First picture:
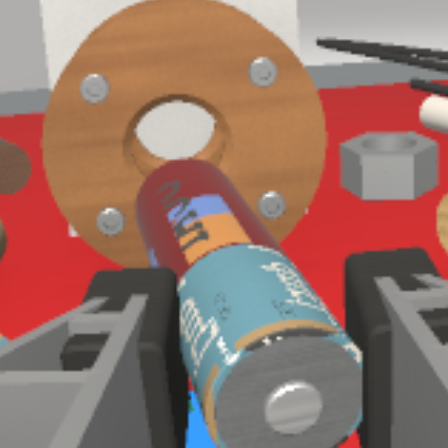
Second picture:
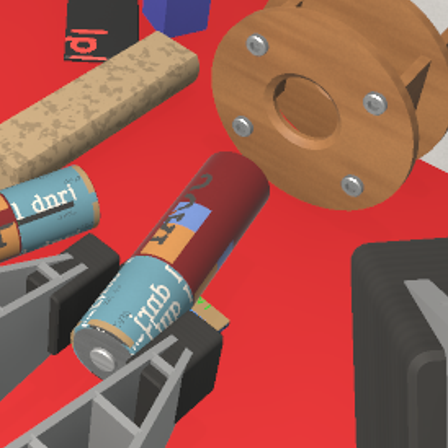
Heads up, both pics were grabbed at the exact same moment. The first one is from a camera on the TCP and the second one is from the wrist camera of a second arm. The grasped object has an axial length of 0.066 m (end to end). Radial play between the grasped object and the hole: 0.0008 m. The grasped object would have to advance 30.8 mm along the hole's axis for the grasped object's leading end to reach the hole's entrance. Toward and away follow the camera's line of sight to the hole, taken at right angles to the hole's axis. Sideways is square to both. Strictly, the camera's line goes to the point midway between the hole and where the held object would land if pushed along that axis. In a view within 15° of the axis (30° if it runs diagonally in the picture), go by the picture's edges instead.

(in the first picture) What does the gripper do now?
Swing the grasped object's rear end 7.2 deg left, pivoting on its tip. Shift the grasped object 3 mm closer to the camera. Then guide it straight in.
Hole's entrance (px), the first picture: [178, 148]
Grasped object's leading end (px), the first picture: [185, 206]
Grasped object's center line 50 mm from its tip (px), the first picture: [256, 339]
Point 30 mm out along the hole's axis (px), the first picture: [183, 191]
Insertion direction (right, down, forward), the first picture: [-0.08, -0.24, 0.97]
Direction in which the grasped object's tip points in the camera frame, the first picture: [-0.21, -0.24, 0.95]
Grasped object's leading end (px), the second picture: [237, 179]
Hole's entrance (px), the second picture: [301, 112]
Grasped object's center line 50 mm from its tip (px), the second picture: [139, 311]
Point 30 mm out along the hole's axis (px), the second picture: [240, 170]
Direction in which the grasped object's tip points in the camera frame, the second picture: [0.53, -0.54, 0.66]
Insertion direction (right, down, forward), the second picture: [0.63, -0.48, 0.62]
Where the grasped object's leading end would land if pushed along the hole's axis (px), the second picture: [300, 119]
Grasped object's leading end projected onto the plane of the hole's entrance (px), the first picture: [179, 160]
